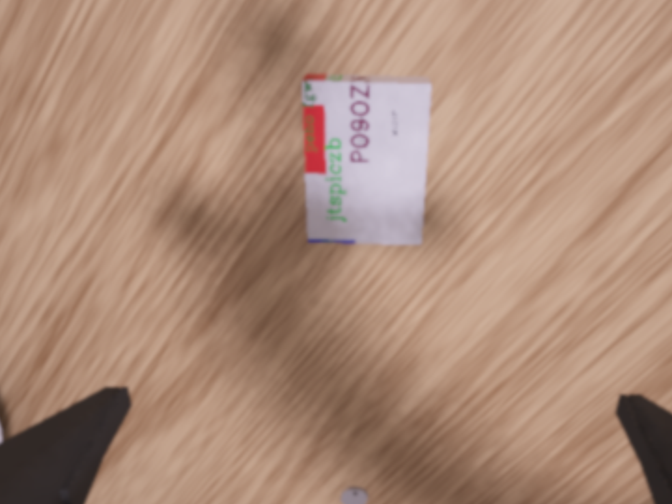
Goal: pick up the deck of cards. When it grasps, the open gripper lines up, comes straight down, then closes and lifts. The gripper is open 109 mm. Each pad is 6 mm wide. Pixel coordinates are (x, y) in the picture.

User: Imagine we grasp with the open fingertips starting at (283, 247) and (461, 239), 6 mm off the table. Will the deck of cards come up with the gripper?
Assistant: No
